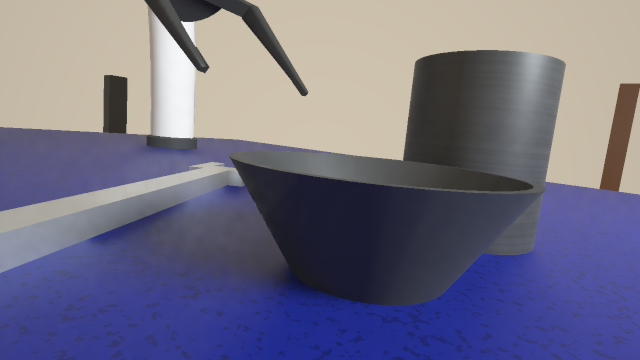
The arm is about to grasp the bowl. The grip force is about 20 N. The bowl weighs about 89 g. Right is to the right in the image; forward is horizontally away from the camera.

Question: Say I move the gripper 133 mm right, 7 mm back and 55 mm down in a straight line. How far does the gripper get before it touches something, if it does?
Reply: About 137 mm
